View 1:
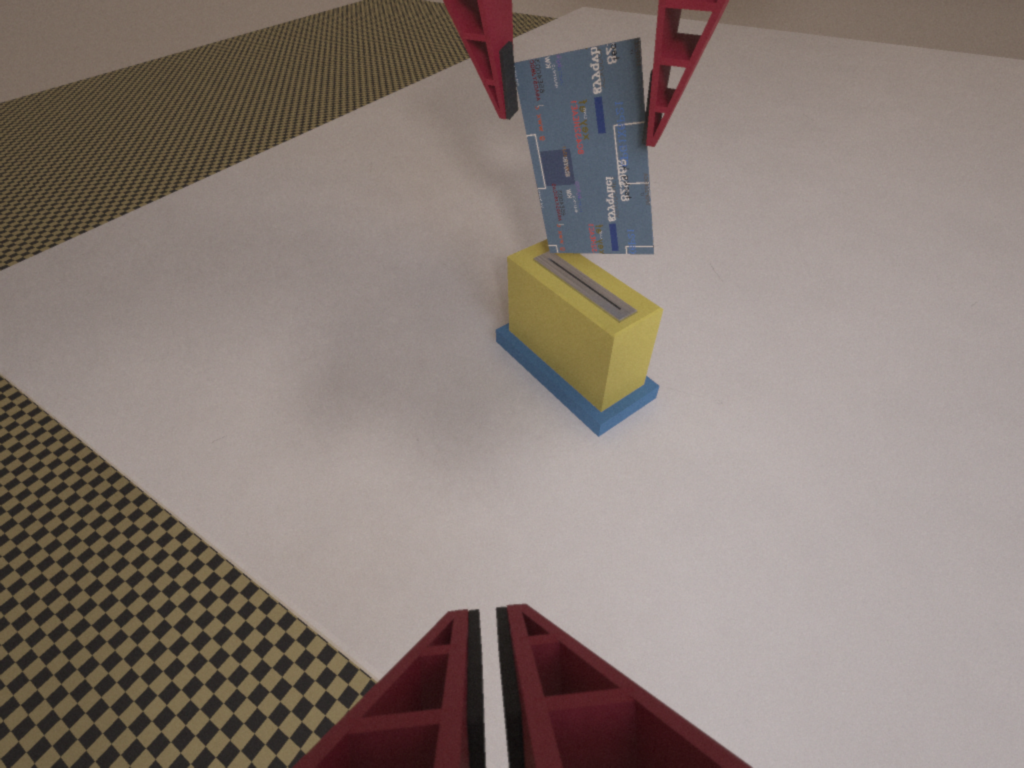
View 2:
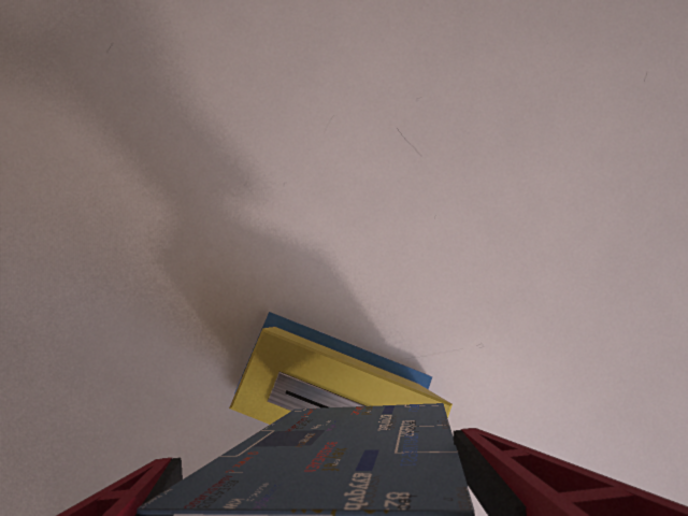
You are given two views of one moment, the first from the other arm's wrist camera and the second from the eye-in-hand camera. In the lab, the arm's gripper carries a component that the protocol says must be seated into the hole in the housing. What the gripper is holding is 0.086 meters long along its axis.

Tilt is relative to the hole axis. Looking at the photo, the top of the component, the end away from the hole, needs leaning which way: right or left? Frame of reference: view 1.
right
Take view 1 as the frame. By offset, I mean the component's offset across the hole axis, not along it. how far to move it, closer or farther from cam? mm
closer, 4.5 mm
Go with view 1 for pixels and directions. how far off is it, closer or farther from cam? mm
farther, 4.5 mm
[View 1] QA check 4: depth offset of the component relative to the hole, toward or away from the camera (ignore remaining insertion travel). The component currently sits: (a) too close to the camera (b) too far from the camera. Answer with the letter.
b
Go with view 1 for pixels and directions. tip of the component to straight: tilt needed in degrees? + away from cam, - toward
+7°
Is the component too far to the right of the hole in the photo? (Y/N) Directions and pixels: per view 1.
Y
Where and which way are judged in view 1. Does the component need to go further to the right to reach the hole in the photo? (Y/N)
N
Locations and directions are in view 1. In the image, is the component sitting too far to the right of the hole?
Yes
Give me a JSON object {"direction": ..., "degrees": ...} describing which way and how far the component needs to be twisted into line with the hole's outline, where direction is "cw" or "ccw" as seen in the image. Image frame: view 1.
{"direction": "cw", "degrees": 26}
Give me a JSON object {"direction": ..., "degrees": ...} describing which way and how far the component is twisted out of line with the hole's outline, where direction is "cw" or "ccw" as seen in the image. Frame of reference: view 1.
{"direction": "ccw", "degrees": 26}
